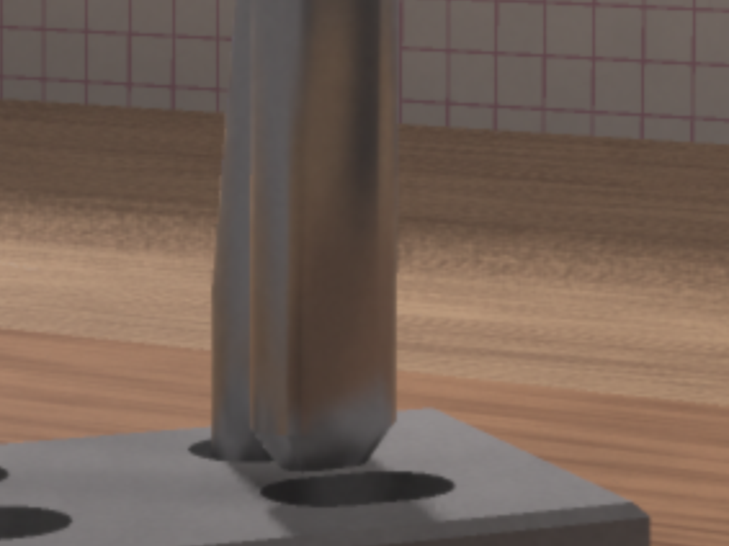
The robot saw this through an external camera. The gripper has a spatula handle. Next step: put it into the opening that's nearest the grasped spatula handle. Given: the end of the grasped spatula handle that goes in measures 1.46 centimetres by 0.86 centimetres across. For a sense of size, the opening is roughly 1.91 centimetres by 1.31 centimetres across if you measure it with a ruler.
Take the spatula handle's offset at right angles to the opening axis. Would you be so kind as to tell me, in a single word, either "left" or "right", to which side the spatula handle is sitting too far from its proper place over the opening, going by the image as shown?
left

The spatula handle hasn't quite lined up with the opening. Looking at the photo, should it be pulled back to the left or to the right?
It should be pulled back to the right.

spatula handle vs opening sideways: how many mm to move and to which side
3.4 mm, right
